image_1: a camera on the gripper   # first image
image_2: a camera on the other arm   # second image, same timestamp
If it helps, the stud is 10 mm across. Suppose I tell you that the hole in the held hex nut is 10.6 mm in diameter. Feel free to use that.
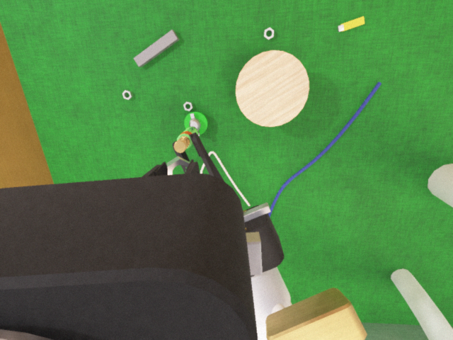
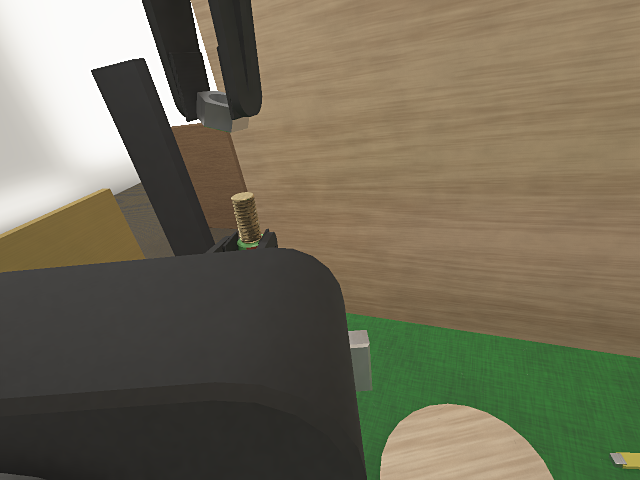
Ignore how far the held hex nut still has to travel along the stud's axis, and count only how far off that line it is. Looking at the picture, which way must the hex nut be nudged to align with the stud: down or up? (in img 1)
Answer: Up
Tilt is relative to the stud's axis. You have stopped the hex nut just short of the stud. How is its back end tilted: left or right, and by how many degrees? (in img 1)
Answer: Right, 21.0°
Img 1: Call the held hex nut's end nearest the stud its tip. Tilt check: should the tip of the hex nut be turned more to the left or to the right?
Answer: right
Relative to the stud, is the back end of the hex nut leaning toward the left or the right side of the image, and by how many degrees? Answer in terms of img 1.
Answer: Toward the right side, 21.0 degrees
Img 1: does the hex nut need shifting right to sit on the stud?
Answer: no
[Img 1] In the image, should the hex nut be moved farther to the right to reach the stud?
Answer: No
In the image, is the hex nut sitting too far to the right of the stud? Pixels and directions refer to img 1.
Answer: Yes
